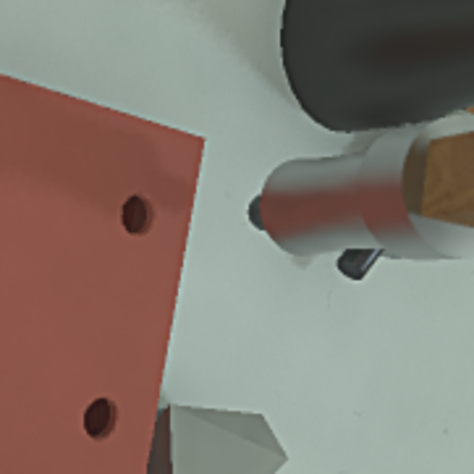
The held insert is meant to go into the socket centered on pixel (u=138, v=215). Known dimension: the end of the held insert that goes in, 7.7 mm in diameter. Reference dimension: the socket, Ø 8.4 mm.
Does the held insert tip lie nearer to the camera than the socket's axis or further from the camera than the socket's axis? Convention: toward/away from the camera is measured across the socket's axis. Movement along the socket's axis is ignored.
further
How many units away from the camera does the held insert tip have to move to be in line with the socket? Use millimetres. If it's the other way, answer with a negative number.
-21.4
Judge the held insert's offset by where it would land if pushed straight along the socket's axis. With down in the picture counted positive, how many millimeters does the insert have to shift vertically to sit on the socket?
2.2 mm
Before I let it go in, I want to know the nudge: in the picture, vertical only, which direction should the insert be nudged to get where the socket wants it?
Down
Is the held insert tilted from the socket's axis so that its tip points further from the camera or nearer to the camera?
further
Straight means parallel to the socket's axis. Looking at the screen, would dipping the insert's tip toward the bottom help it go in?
No
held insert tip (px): [263, 212]
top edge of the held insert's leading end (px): [263, 194]
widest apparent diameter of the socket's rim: 40 px
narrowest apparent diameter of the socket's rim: 32 px
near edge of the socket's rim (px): [122, 214]
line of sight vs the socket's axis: 38°
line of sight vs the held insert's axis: 32°
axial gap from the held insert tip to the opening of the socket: 14.1 mm
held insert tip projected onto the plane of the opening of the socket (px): [215, 209]
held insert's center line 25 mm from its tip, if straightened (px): [366, 218]
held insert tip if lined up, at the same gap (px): [183, 218]
